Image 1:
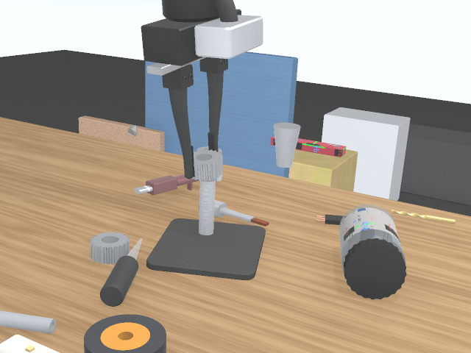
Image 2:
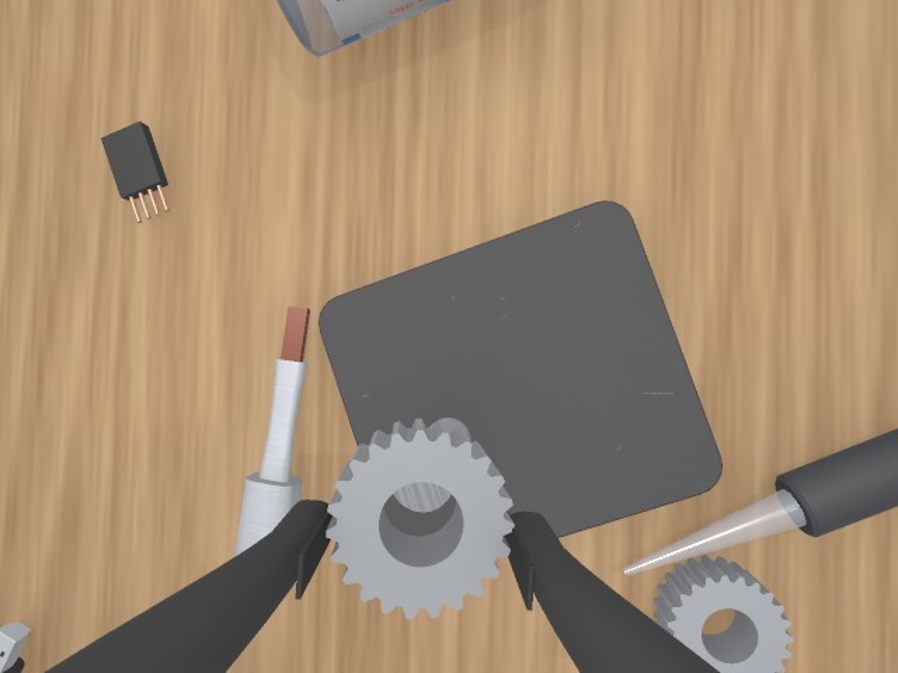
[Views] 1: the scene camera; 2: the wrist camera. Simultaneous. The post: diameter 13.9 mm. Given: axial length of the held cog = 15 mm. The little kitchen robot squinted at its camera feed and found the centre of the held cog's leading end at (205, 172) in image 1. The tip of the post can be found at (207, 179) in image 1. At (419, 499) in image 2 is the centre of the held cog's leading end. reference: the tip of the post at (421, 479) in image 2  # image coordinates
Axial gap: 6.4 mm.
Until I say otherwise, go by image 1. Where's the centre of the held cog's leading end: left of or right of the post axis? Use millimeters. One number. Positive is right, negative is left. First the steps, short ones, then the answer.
Leading end at (205, 172), post at (207, 179)
Gap along the axis ≈ 6.4 mm
Pushed straight on, it lands at (205, 179)
Its miss has a component of 2.7 px left
Scale that way ≈ 1.11 px/mm
Offset = 2.7 / 1.11 = 2.4 mm
Answer: -2.4
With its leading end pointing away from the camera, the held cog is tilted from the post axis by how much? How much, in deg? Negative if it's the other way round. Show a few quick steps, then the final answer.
If it were straight, the held cog would be seen about 72° from end-on
It's seen about 63° from end-on
Its tail end leans 72 - 63 = 9° towards the camera, so its leading end points away from the camera
Answer: 9
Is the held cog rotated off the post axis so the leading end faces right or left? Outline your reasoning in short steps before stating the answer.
Leading end at (205, 172)
10 mm back along its center line: (204, 162)
If it were straight, that would be at (205, 161)
The difference has a component of 1.1 px left
At about 1.12 px/mm, that's 1.1 / 1.12 = 1.0 mm
Its tail end leans asin(1.0 / 10) = 6° that way, so its leading end points right
Answer: right
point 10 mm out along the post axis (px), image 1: (208, 169)
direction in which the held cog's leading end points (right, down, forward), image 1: [0.05, 0.89, 0.46]
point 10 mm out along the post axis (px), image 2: (413, 491)
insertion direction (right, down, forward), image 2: [0.11, 0.03, 0.99]
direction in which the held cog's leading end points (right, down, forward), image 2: [-0.07, 0.01, 1.00]
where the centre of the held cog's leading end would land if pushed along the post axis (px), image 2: (424, 491)
